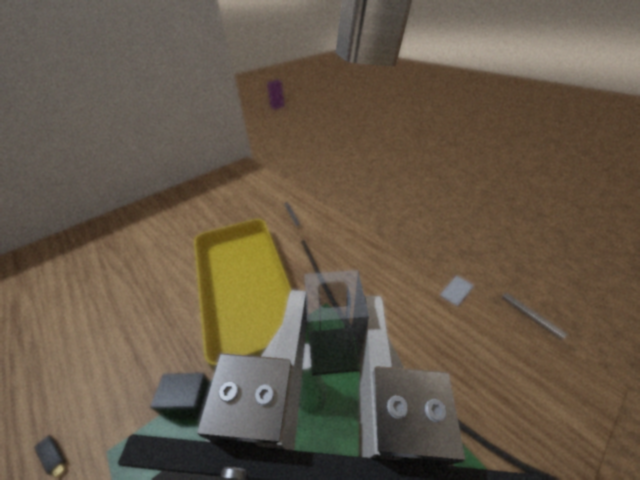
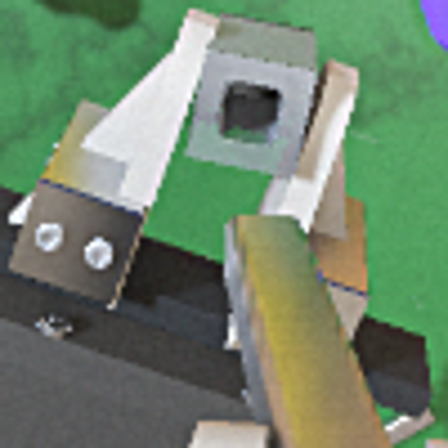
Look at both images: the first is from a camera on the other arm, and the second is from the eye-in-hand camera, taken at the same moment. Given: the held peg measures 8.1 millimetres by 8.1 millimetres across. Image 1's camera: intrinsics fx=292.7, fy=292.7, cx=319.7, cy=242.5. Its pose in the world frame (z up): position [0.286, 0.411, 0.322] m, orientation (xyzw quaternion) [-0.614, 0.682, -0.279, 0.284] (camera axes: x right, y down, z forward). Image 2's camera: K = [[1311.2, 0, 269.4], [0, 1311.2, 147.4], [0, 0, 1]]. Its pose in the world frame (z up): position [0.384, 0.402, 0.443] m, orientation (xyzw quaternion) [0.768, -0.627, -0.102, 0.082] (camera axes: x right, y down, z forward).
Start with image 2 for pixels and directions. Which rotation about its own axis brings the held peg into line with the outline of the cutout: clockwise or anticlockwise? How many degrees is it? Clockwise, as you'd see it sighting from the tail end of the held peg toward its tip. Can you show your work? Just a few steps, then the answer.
Across its tip, its midline runs from [225, 250] to [301, 251]
Matched to the cutout, that would run from [226, 245] to [300, 256]
So it's rolled about 8° anticlockwise
=> 8° clockwise
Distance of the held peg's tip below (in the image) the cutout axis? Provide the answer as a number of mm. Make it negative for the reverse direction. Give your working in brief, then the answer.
Tip at [263, 251], cutout at [250, 114]
Gap along the axis ≈ 58.3 mm
Pushed straight in, it lands at [274, 119]
Its miss has a component of 4.3 px toward the bottom of the picture
Scale that way ≈ 6.54 px/mm
Offset = 4.3 / 6.54 = 0.7 mm
=> 0.7
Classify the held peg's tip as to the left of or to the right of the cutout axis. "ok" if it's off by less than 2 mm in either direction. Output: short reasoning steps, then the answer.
Tip at [263, 251], cutout at [250, 114]
Gap along the axis ≈ 58.3 mm
Pushed straight in, it lands at [274, 119]
Its miss has a component of 23.2 px to the right
Scale that way ≈ 6.73 px/mm
Offset = 23.2 / 6.73 = 3.4 mm
=> Right
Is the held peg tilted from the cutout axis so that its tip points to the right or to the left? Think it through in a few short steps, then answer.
Tip at [263, 251]
30 mm back along its center line: [301, 375]
If it were straight, that would be at [254, 371]
The difference has a component of 47.0 px to the right
At about 11.94 px/mm, that's 47.0 / 11.94 = 3.9 mm
Its tail end leans asin(3.9 / 30) = 7° that way, so its tip points to the left
=> Left
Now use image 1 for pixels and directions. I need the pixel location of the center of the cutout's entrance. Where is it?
[334, 293]
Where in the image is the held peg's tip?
[365, 58]
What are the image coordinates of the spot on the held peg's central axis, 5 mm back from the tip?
[372, 17]
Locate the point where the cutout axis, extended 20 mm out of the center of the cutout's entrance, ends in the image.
[336, 243]
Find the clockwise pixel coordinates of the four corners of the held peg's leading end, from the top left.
[332, 50], [379, 55], [399, 67], [347, 62]
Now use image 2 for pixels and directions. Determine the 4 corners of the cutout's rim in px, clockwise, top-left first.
[226, 80], [285, 91], [274, 148], [216, 137]
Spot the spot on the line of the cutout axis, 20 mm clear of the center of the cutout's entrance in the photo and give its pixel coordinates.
[245, 150]
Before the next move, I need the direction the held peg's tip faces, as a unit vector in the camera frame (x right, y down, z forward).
[-0.11, -0.27, 0.96]
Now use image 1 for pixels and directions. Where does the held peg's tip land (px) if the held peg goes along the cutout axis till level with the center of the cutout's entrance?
[346, 292]
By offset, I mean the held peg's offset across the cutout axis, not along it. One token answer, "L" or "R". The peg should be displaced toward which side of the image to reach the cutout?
L
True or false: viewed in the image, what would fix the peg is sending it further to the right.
False
